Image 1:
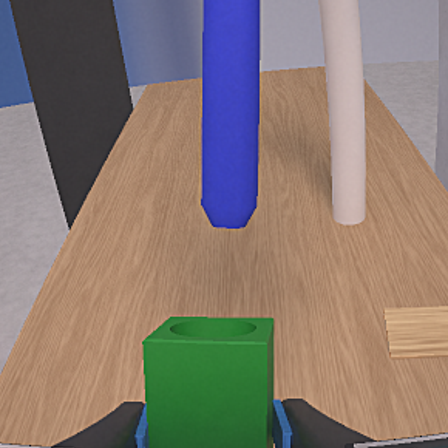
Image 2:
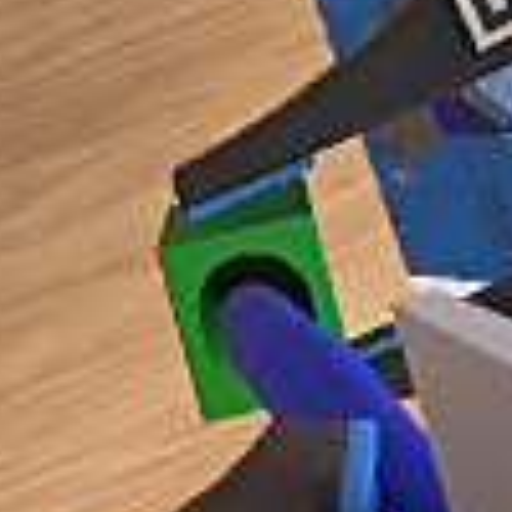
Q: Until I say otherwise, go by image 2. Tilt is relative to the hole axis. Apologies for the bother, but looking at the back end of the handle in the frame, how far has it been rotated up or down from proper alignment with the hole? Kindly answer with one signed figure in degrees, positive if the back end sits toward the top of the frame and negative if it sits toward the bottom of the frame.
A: +5°
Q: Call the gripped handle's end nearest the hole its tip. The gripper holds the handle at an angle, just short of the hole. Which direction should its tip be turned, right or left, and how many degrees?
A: Right, 6 degrees
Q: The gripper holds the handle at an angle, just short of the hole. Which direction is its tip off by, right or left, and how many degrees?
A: Left, 6 degrees
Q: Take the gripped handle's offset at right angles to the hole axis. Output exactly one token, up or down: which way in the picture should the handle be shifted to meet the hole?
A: down
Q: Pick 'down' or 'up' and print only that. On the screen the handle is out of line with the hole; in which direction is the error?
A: up
